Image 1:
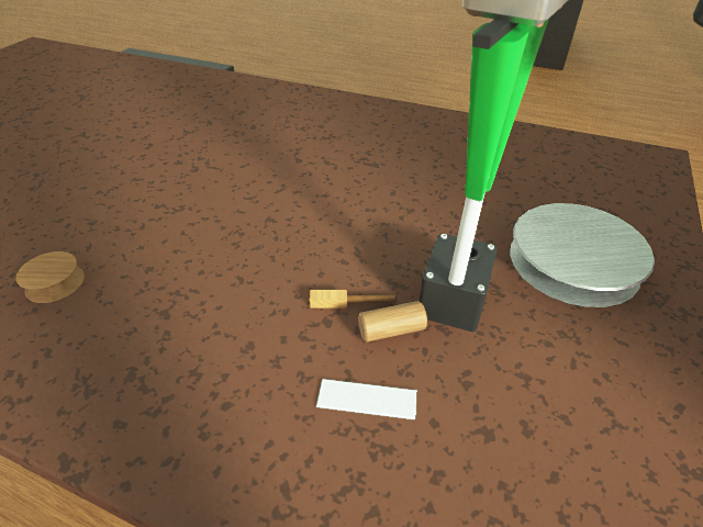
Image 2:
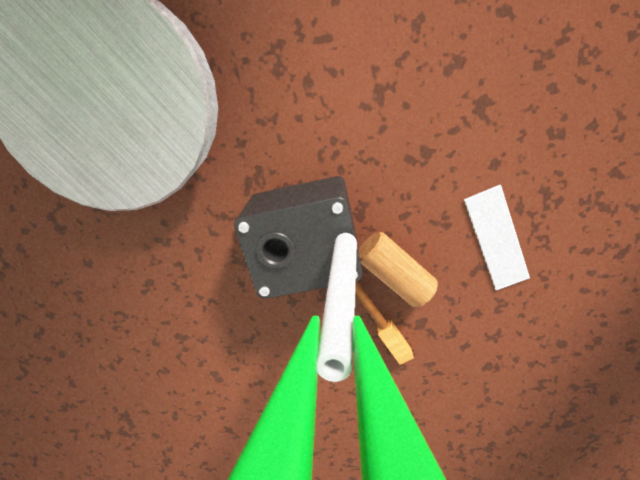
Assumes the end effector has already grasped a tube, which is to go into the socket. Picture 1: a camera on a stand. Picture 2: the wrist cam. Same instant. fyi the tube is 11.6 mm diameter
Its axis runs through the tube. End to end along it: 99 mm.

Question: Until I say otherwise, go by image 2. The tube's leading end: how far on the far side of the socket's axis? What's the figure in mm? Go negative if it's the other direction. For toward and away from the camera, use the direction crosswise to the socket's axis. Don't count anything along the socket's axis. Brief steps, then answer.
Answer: Image 2: leading end at x=345, y=243, socket at x=275, y=251
Image 1: leading end at x=455, y=280, socket at x=468, y=250
Let g be the gap along the axis, d the offset away from image 2's camera, and s the offset to the right in image 2
s ≈ 37.5 mm
In image 2 it looks -15.8 mm out along the axis: 0.44 g + 0.88 d - 0.17 s = -15.8
In image 1 it looks -24.6 mm out along the axis: 0.76 g + 0.26 d - 0.59 s = -24.6
Solving: g = 0.5 mm, d = -11.0 mm
So: -11.0

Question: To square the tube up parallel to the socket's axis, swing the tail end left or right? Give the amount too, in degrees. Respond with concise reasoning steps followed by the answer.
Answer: Leading end at x=345, y=243
50 mm back along its center line: x=341, y=289
If it were straight, that would be at x=348, y=289
The difference has a component of 7.2 px left
At about 2.33 px/mm, that's 7.2 / 2.33 = 3.1 mm
Its tail end leans asin(3.1 / 50) = 4° that way, so its leading end points right
So: right, 4°

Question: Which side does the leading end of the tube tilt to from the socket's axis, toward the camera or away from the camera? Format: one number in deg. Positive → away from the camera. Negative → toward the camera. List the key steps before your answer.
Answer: Leading end at x=345, y=243
50 mm back along its center line: x=341, y=289
If it were straight, that would be at x=348, y=289
The difference has a component of 0.9 px away from the camera
At about 2.04 px/mm, that's 0.9 / 2.04 = 0.4 mm
Its tail end leans asin(0.4 / 50) = 0° that way
So: 0

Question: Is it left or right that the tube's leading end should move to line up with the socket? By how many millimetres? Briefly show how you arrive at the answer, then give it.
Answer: Leading end at x=345, y=243, socket at x=275, y=251
Gap along the axis ≈ 0.5 mm
Pushed straight in, it lands at x=345, y=242
Its miss has a component of 68.5 px right
Scale that way ≈ 1.83 px/mm
Offset = 68.5 / 1.83 = 37.4 mm
So: left, 37.4 mm

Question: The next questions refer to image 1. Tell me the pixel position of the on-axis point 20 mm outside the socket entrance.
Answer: x=472, y=232

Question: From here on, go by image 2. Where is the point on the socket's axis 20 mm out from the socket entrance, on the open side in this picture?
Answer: x=269, y=267

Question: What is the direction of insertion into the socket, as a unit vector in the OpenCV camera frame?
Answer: [0.03, -0.39, 0.92]

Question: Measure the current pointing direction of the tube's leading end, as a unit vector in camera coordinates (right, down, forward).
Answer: [0.09, -0.39, 0.92]

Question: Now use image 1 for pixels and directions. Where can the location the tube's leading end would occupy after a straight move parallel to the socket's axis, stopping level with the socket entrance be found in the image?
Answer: x=455, y=280
